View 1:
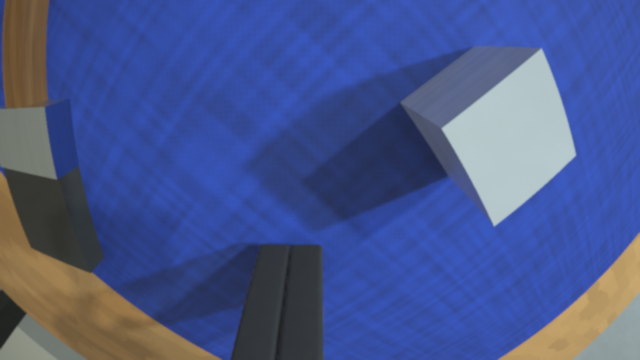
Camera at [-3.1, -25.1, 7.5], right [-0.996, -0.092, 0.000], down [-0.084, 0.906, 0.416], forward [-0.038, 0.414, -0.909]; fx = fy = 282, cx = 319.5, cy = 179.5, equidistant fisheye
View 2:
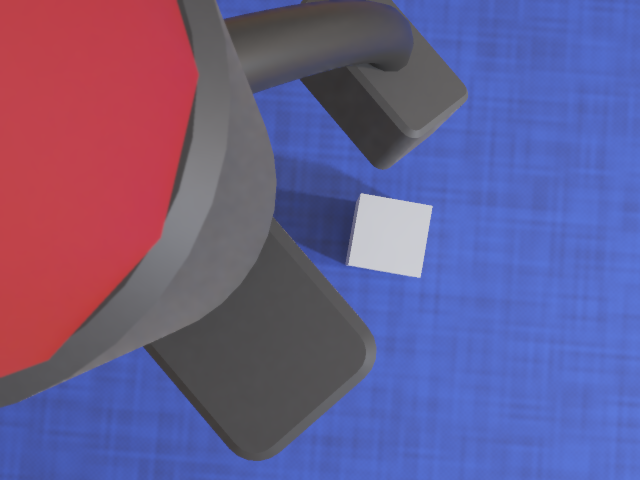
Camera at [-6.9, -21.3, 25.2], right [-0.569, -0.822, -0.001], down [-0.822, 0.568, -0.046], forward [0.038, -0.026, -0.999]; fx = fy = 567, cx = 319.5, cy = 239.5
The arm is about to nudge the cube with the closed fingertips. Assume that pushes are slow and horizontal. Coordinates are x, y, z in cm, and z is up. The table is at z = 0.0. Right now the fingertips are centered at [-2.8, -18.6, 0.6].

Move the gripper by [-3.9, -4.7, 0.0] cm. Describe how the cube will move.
It slides along with almost no turn.

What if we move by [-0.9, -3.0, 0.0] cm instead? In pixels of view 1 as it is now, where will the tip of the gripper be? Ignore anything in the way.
[329, 190]

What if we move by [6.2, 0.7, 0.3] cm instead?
[133, 263]

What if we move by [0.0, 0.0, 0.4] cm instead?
[292, 277]

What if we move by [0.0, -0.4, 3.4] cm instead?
[283, 350]

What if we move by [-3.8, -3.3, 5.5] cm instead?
[532, 355]
